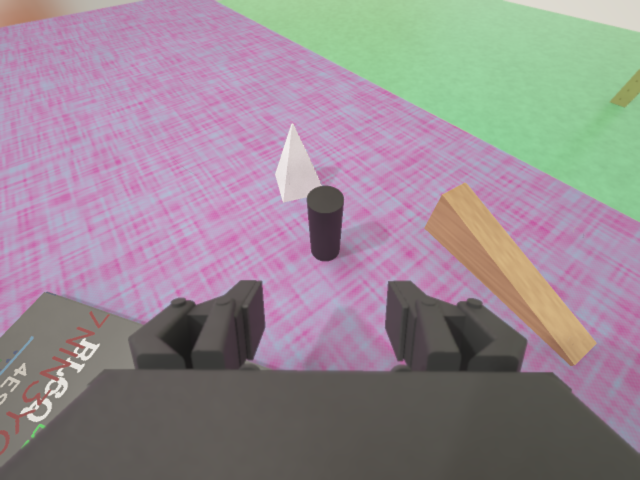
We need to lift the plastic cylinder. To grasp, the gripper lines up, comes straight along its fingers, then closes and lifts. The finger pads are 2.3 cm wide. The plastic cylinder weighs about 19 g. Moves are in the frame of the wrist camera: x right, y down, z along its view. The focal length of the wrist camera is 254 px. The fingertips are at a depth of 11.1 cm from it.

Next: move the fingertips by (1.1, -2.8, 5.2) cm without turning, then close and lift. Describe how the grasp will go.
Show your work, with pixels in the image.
Open fingertips: (298, 240) and (381, 240)
Their height above the table: 3.1 cm
Way in: clear.
The fingers overlap it by 0.7 cm from their tips.
They only catch its edge, so the first finger pushes it aside.
Answer: A finger catches its edge, and pushes it aside.

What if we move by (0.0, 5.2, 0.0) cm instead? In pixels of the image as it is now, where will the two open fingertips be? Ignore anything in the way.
(264, 423) and (386, 424)
